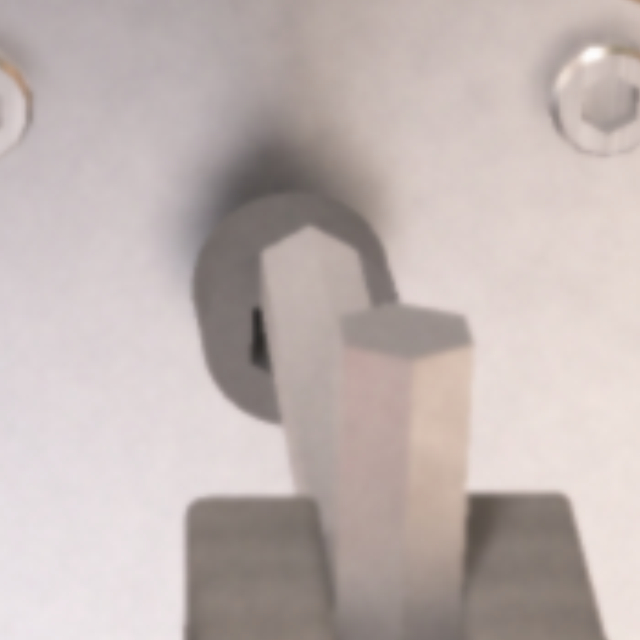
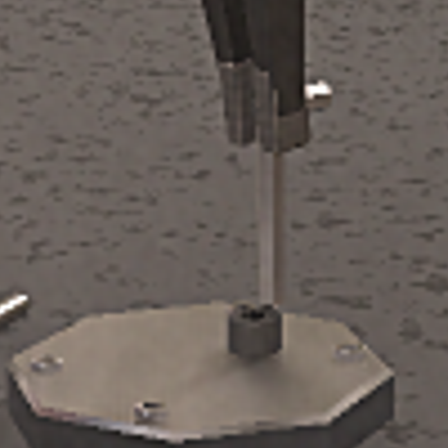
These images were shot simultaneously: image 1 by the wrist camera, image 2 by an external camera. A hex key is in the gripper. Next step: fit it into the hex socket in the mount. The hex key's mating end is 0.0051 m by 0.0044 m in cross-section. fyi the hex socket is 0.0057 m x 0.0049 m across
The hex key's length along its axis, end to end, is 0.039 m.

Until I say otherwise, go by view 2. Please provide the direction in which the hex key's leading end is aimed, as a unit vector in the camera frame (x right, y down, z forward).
[-0.01, 0.99, 0.13]
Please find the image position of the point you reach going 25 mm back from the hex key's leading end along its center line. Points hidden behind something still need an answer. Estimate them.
(270, 167)
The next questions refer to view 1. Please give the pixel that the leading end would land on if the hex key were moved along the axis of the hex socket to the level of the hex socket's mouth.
(305, 262)
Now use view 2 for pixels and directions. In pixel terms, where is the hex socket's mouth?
(254, 315)
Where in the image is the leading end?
(270, 303)
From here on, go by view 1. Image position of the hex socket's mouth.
(303, 335)
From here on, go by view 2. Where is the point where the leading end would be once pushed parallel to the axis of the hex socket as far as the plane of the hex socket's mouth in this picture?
(270, 310)
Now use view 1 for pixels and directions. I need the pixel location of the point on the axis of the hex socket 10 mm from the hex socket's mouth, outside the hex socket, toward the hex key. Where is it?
(326, 427)
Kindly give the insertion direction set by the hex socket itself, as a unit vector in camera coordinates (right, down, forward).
[-0.03, -0.47, 0.88]
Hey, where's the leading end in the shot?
(308, 274)
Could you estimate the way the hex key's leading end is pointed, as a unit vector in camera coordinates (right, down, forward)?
[-0.01, -0.45, 0.89]
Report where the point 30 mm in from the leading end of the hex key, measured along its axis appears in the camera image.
(374, 576)
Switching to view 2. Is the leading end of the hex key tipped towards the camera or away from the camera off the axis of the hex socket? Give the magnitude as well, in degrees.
Towards, 1°
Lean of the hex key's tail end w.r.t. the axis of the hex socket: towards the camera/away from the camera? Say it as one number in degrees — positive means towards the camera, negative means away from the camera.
-1
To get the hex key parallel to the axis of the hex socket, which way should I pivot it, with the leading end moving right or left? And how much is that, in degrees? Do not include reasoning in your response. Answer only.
0°
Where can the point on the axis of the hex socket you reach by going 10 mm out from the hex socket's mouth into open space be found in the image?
(254, 260)
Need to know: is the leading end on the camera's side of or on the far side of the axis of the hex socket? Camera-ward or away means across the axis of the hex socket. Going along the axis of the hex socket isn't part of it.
Far side
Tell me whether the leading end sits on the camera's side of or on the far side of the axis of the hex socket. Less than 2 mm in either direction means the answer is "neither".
Far side
